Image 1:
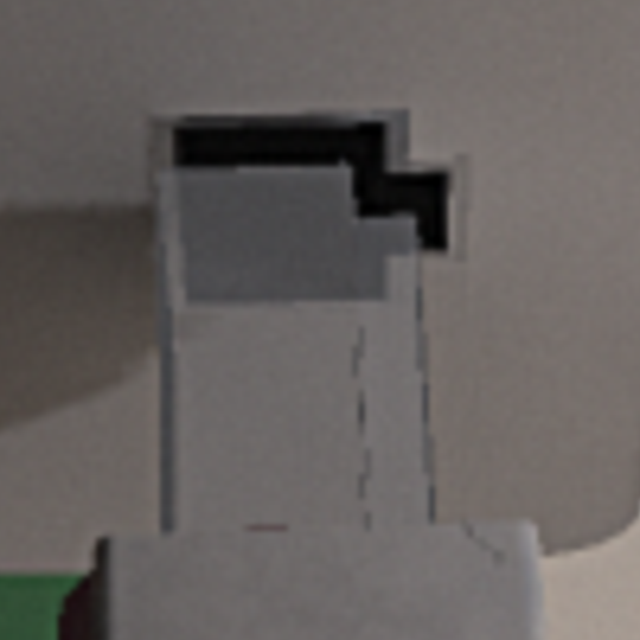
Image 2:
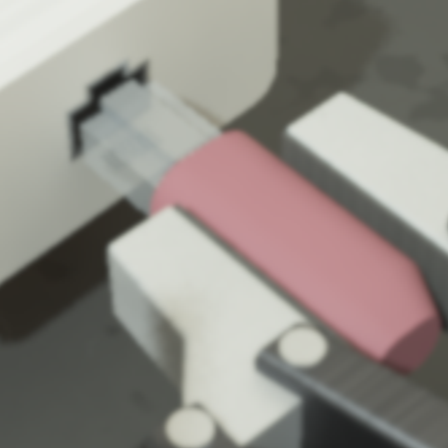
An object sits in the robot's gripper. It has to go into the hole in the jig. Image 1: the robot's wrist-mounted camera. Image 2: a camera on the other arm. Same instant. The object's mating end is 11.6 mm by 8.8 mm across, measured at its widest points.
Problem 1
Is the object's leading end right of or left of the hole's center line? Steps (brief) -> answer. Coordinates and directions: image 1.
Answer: Tip at [259, 255], hole at [282, 216]
Gap along the axis ≈ 1.6 mm
Pushed straight in, it lands at [258, 217]
Its miss has a component of 24.3 px left
Scale that way ≈ 28.23 px/mm
Offset = 24.3 / 28.23 = 0.9 mm
Answer: left
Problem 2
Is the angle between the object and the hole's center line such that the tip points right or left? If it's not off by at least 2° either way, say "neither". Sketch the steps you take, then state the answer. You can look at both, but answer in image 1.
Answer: Tip at [259, 255]
10 mm back along its center line: [267, 502]
If it were straight, that would be at [267, 508]
The difference has a component of 0.3 px left
At about 29.84 px/mm, that's 0.3 / 29.84 = 0.0 mm
Its rear end leans asin(0.0 / 10) = 0° that way
Answer: neither
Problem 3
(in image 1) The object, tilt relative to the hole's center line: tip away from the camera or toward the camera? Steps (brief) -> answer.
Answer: If it were straight, the object would be seen about 60° from end-on
It's seen about 57° from end-on
Its rear end leans 60 - 57 = 3° toward the camera, so its tip points away from the camera
Answer: away
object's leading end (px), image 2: [118, 120]
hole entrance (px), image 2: [109, 110]
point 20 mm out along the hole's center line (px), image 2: [222, 192]
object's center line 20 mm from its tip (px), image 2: [226, 208]
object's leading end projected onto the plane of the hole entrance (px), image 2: [110, 114]
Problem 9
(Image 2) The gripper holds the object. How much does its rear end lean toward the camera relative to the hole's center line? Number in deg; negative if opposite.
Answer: 1
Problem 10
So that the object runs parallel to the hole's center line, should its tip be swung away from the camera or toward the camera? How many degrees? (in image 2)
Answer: 1° toward
